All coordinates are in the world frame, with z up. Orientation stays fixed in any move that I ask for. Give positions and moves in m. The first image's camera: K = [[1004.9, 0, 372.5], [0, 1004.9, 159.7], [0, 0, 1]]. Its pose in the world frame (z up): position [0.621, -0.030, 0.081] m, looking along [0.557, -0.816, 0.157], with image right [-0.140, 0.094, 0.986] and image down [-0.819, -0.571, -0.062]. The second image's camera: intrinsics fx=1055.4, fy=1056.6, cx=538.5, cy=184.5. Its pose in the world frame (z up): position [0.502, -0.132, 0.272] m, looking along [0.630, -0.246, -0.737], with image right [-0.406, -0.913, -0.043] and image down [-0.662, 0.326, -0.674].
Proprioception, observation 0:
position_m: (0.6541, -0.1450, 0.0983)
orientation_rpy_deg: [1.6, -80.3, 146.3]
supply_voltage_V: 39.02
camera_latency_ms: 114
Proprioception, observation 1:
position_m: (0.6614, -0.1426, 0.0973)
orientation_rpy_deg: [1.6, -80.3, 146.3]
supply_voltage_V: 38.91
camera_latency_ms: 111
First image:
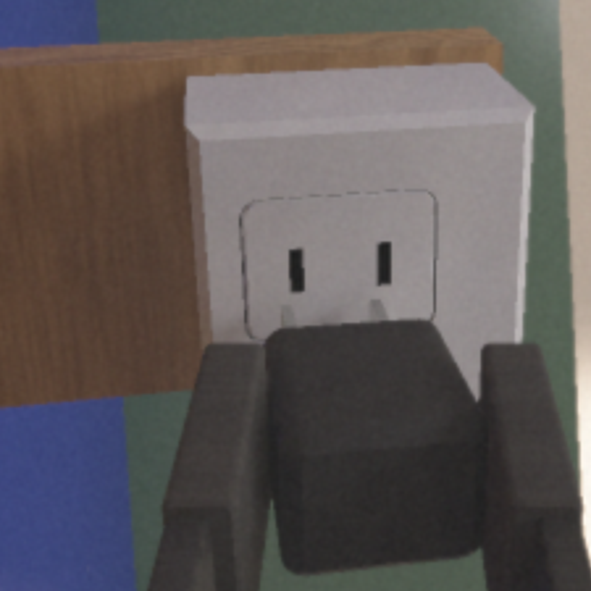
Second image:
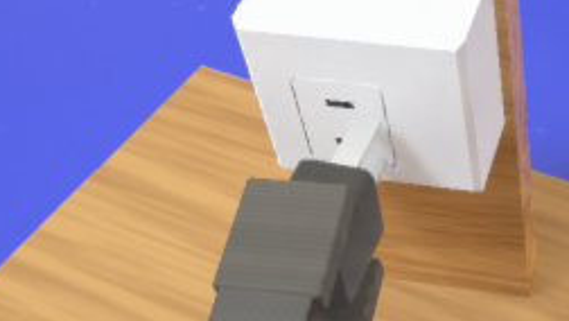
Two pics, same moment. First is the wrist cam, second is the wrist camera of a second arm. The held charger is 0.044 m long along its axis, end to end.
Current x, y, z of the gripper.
(0.6614, -0.1426, 0.0973)
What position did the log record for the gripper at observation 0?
(0.6541, -0.1450, 0.0983)
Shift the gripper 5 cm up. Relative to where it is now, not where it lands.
(0.0000, 0.0000, 0.0500)
